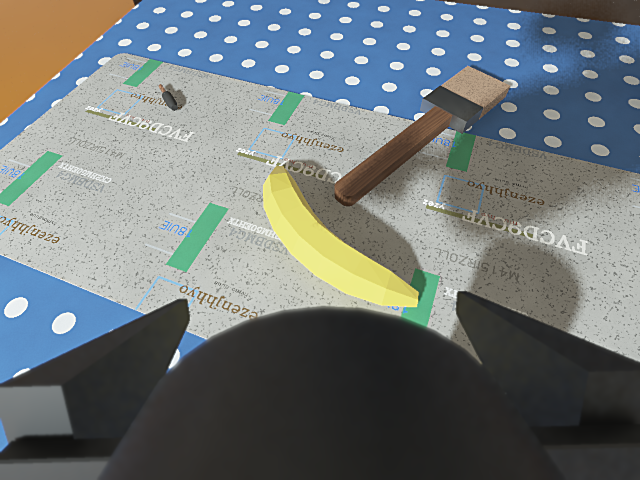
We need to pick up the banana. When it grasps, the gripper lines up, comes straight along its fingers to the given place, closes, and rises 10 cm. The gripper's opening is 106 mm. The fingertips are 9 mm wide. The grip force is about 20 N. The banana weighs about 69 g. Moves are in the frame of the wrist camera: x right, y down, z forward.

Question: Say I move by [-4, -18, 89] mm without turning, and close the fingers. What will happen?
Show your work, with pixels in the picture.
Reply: Open fingertips: [229, 254] and [399, 250]
Their height above the table: 22 mm
Way in: clear.
The fingers overlap it by 11 mm from their tips.
They meet a corner or a slope.
That's too steep for friction to hold.
Answer: It slips out of the fingers as they lift.
